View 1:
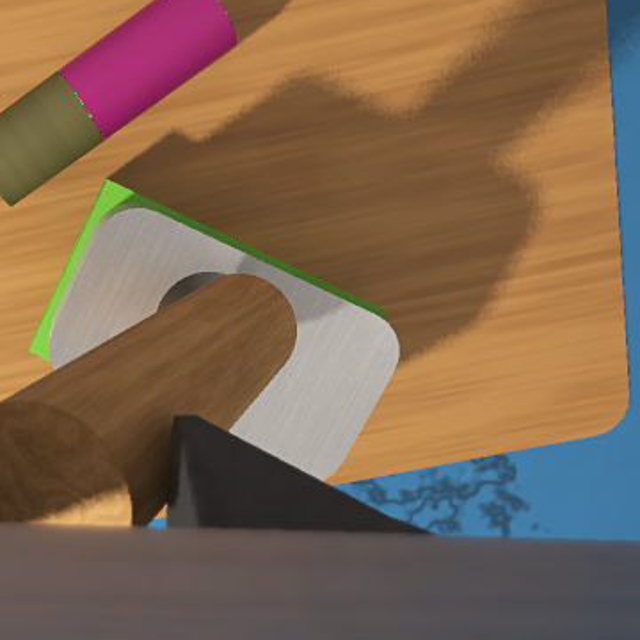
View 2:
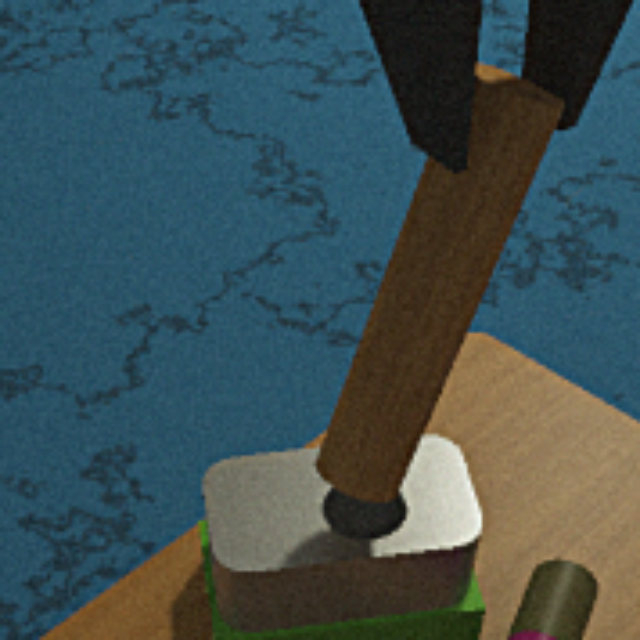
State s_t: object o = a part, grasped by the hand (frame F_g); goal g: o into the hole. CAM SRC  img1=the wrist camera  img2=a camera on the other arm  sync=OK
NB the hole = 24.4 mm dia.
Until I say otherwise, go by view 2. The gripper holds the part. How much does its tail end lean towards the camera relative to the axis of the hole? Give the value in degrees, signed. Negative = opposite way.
-17

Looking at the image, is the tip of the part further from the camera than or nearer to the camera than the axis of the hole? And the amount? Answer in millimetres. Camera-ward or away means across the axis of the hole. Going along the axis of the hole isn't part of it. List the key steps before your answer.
View 2: tip at (357, 476), hole at (364, 508)
View 1: tip at (239, 329), hole at (207, 324)
Let g be the gap along the axis, d the offset away from view 2's camera, and s the offset to the right in view 2
s ≈ -2.6 mm
In view 2 it looks 8.3 mm out along the axis: 0.7 g + 0.71 d = 8.3
In view 1 it looks 4.4 mm across the axis (right is positive): -0.98 d - 0.19 s = 4.4
Solving: g = 15.9 mm, d = -4.0 mm
So: nearer, 4.0 mm

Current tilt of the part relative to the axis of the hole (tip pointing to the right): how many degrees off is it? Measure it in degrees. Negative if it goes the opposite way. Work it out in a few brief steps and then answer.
Tip at (357, 476)
50 mm back along its center line: (428, 297)
If it were straight, that would be at (366, 317)
The difference has a component of 62.4 px to the right
At about 4.22 px/mm, that's 62.4 / 4.22 = 14.8 mm
Its tail end leans asin(14.8 / 50) = 17° that way, so its tip points to the left
So: -17
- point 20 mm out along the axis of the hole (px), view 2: (368, 455)
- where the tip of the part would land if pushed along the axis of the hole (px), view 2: (354, 518)
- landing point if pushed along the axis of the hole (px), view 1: (227, 317)

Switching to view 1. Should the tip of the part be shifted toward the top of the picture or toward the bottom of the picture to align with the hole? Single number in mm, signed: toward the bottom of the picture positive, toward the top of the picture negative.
+1.6

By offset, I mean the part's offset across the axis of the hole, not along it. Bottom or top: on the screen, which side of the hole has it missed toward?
top

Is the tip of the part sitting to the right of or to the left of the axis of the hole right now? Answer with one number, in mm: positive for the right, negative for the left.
+4.5
